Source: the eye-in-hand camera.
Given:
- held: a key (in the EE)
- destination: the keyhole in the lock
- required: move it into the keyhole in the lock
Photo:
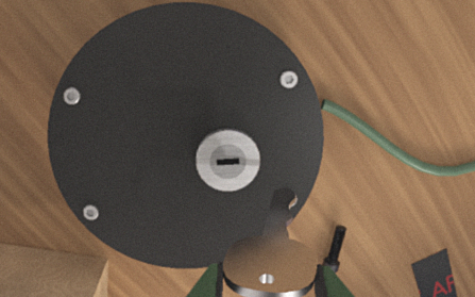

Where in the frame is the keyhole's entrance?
(228, 161)

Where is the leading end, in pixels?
(286, 190)

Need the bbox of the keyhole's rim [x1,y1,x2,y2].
[216, 157, 239, 165]

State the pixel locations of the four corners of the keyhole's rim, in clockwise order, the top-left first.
(216, 159), (239, 157), (239, 164), (216, 165)

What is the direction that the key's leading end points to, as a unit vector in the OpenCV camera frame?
[0.13, -0.56, 0.82]

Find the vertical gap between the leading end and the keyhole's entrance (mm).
19 mm

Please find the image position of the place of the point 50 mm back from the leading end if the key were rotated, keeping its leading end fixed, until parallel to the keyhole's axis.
(311, 261)

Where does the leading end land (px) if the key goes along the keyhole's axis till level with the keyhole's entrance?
(280, 173)

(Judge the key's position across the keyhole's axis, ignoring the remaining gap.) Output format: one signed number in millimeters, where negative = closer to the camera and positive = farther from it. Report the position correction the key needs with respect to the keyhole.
-9

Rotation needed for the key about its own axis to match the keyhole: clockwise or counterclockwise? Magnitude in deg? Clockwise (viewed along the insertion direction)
counterclockwise, 3.9°

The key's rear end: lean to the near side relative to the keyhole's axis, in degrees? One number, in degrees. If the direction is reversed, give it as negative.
-2.9

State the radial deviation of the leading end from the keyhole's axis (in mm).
21 mm
